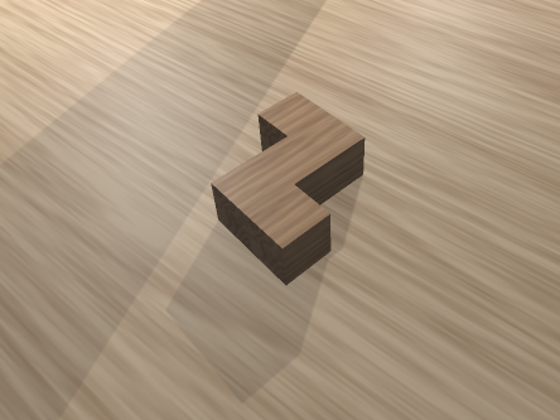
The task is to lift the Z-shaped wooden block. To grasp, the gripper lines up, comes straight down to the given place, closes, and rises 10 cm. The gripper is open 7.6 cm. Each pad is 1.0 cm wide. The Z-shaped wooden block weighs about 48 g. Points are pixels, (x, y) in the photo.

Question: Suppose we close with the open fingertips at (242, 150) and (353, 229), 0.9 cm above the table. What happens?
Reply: It's held firmly, and lifts cleanly.
